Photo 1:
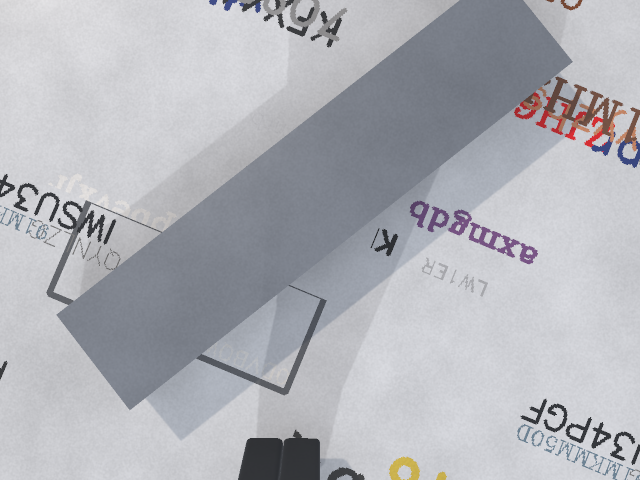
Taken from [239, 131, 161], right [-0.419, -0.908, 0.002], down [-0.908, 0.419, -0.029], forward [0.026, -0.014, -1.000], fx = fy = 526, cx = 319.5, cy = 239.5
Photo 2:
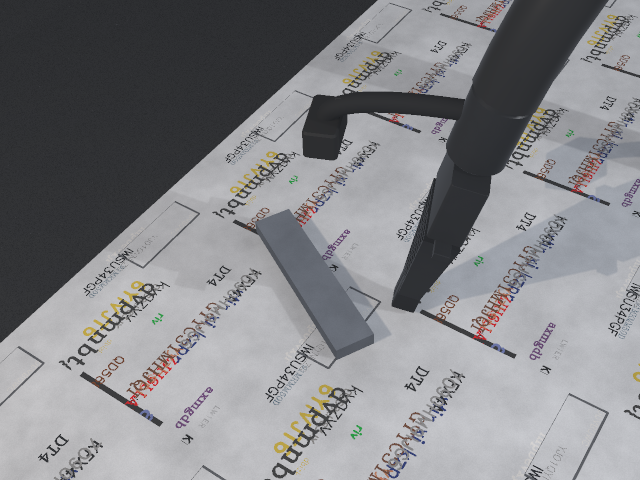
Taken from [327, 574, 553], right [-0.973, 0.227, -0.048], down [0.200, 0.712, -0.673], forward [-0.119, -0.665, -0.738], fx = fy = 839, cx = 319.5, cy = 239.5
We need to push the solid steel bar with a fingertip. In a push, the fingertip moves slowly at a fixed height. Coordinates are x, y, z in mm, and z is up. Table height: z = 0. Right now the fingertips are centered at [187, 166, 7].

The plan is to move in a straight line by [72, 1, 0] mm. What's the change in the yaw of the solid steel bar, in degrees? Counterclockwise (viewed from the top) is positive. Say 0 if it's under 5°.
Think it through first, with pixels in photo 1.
The push goes from [283, 467] to [179, 242].
In photo 1, it goes mostly up.
The center of mass is at [316, 190].
The push's line passes left of the center of mass.
Pushing up, left of the center of mass, turns it clockwise.
Answer: -26
